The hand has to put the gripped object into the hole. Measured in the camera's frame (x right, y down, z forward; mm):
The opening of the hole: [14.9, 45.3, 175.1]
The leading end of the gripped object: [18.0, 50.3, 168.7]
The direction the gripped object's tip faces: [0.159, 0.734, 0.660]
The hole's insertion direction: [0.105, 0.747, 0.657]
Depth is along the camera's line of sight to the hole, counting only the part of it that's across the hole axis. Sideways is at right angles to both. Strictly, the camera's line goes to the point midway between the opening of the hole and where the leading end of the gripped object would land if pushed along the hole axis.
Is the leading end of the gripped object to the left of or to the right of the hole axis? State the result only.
right
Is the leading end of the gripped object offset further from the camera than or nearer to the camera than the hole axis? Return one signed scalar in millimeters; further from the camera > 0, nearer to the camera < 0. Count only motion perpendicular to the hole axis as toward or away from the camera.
-8.1
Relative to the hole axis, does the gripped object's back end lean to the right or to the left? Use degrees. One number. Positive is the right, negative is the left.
-3
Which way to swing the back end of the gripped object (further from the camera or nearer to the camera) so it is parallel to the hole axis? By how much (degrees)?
1° further
